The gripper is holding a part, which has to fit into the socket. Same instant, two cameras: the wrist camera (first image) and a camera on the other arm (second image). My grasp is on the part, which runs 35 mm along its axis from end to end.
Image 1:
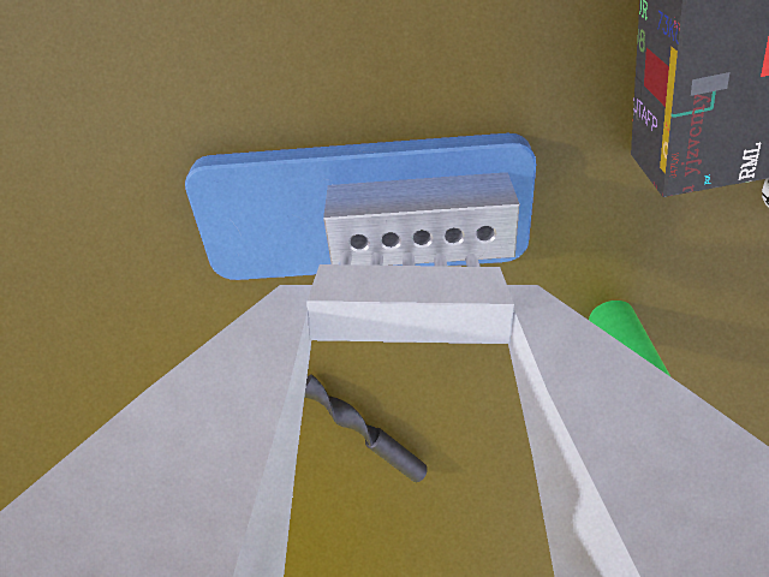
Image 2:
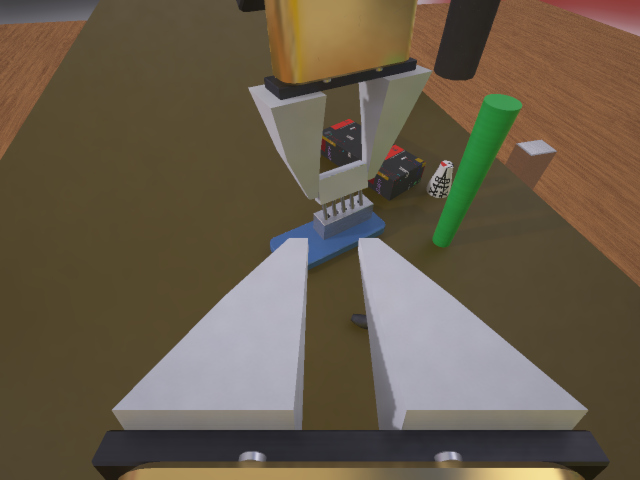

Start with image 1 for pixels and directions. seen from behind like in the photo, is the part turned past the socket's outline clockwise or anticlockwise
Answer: clockwise
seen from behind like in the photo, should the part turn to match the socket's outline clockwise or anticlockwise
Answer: anticlockwise
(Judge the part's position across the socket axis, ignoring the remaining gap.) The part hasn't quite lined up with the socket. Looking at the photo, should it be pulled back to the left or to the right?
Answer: It should be pulled back to the right.
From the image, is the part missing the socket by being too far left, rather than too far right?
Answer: Yes
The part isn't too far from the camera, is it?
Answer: Yes, it is.
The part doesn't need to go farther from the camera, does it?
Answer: No, it doesn't.
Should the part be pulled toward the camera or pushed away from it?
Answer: pulled
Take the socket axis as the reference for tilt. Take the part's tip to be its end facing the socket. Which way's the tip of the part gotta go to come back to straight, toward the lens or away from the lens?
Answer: Toward
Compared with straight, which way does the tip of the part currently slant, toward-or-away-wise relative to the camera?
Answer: Away from the camera
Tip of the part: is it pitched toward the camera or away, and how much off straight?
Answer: Away, 15°
